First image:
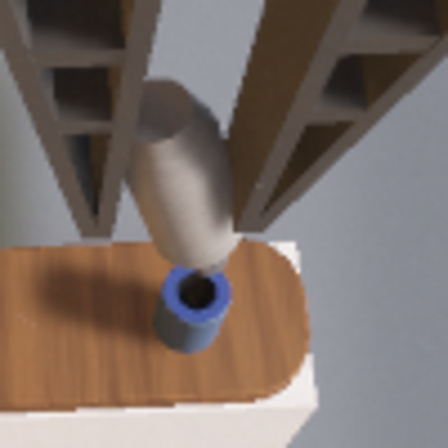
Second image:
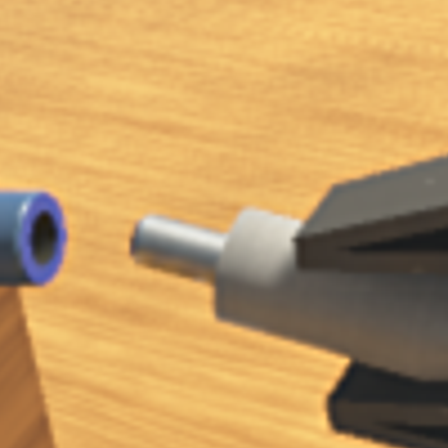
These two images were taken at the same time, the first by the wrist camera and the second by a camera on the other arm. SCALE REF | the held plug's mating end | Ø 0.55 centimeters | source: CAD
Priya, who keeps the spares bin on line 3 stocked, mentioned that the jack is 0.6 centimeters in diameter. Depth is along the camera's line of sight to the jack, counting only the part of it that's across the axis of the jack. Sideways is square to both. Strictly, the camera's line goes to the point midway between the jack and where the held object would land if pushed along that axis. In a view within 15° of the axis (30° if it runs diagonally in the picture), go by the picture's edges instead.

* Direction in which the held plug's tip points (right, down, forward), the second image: [-0.95, -0.21, 0.24]
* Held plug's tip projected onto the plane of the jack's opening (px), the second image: (43, 238)
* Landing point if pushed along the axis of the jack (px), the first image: (197, 291)
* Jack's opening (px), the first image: (196, 291)
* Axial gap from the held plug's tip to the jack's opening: 11 mm
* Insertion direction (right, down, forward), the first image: [0.01, 0.31, 0.95]
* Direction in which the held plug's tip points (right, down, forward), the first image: [0.30, 0.28, 0.91]
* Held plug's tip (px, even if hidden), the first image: (209, 259)
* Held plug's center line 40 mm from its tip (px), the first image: (155, 110)
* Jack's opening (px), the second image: (43, 238)
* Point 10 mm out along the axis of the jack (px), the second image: (128, 237)
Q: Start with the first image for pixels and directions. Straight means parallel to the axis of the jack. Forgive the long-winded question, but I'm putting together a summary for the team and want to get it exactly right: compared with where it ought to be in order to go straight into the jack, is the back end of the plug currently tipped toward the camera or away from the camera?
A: Toward
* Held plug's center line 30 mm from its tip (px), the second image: (409, 312)
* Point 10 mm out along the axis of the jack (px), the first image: (207, 262)
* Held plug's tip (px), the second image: (137, 237)
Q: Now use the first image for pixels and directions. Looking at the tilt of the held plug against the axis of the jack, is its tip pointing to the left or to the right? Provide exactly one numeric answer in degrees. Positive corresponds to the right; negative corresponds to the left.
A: 15
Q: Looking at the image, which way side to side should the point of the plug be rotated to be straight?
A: Left
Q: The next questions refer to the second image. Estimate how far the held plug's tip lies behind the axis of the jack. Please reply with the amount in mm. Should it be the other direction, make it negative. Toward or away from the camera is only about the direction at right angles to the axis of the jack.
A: 0
